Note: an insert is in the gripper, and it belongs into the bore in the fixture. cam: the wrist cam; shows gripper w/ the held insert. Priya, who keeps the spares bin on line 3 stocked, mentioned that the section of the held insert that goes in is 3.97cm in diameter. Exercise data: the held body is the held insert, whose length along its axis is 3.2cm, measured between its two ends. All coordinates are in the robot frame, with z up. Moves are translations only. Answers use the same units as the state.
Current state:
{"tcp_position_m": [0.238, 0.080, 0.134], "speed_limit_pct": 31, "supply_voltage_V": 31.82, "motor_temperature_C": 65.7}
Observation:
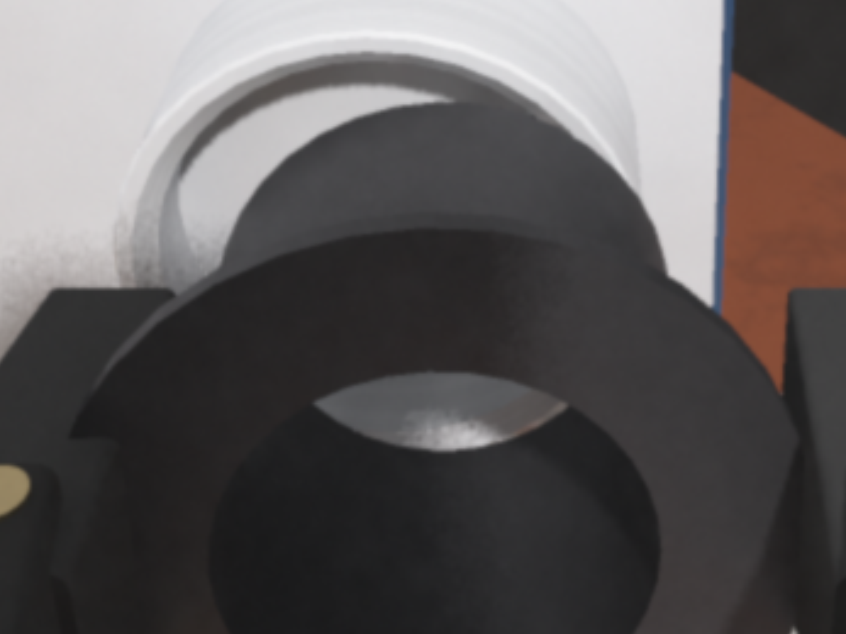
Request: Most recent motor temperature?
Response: 65.7 C

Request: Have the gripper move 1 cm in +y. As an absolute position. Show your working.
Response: Now at [0.238, 0.080, 0.134]
Move by [0.000, 0.010, 0.000]
x: 0.238 + 0.000 = 0.238
y: 0.080 + 0.010 = 0.090
z: 0.134 + 0.000 = 0.134
So: [0.238, 0.090, 0.134]
